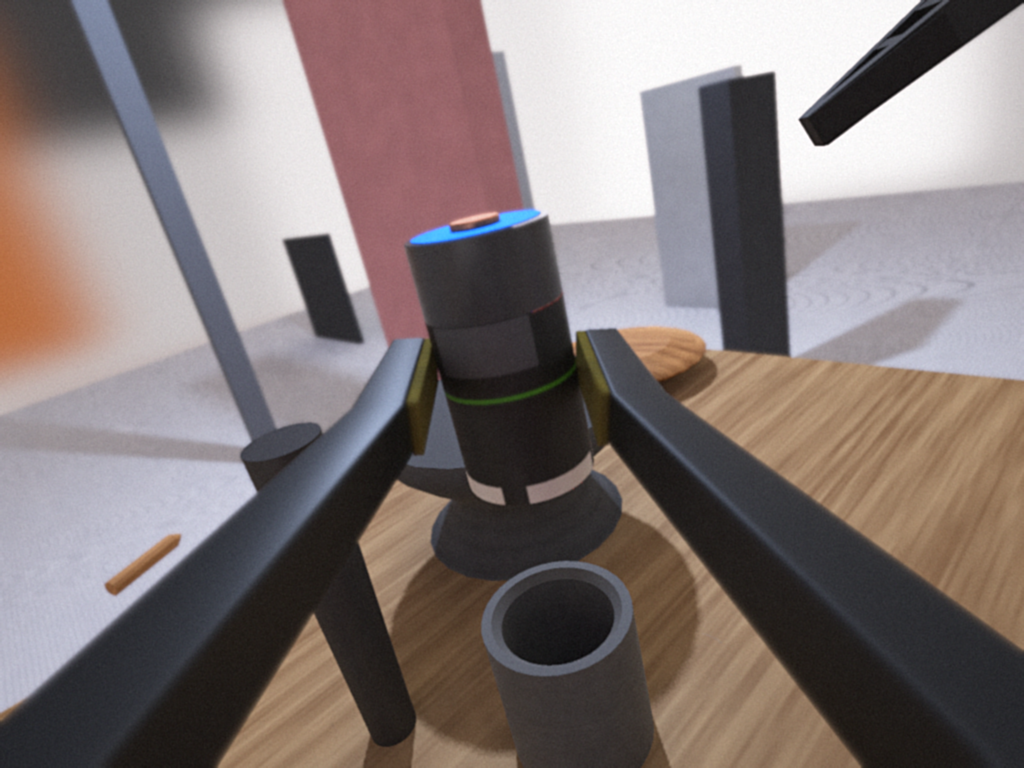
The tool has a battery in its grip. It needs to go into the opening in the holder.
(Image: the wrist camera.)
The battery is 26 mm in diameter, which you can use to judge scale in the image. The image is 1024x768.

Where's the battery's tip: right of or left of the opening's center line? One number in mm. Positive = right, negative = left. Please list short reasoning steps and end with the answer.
Bottom at [531, 469], opening at [555, 612]
Gap along the axis ≈ 38.8 mm
Pushed straight in, it lands at [565, 615]
Its miss has a component of 8.8 px right
Scale that way ≈ 4.35 px/mm
Offset = 8.8 / 4.35 = 2.0 mm
Answer: 2.0
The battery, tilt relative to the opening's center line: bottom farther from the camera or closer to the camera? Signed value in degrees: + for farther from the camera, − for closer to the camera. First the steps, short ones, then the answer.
Bottom at [531, 469]
50 mm back along its center line: [475, 225]
If it were straight, that would be at [474, 225]
The difference has a component of 0.2 px closer to the camera
At about 0.58 px/mm, that's 0.2 / 0.58 = 0.3 mm
Its top leans asin(0.3 / 50) = 0° that way
Answer: 0
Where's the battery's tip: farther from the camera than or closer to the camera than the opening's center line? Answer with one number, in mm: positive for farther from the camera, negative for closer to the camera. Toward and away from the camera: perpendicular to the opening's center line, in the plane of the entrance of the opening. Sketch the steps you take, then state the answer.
Bottom at [531, 469], opening at [555, 612]
Gap along the axis ≈ 38.8 mm
Pushed straight in, it lands at [565, 615]
Its miss has a component of 5.7 px closer to the camera
Scale that way ≈ 3.17 px/mm
Offset = 5.7 / 3.17 = 1.8 mm
Answer: -1.8
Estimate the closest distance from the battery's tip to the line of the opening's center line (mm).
2.7
